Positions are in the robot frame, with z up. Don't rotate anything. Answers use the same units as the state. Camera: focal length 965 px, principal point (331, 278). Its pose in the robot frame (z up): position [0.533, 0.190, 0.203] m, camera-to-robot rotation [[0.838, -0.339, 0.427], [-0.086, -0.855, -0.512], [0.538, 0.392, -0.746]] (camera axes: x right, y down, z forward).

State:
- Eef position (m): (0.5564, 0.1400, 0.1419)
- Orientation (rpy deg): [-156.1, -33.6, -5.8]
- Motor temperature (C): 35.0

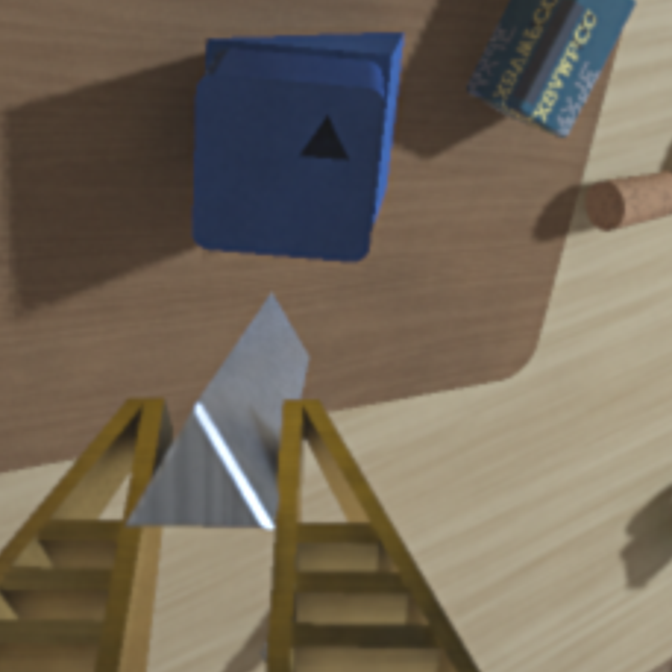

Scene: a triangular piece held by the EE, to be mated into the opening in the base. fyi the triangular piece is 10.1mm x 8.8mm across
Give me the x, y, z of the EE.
(0.5564, 0.1400, 0.1419)
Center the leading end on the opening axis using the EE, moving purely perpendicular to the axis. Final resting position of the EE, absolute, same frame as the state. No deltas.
(0.5608, 0.1419, 0.1445)
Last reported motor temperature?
35.0 C
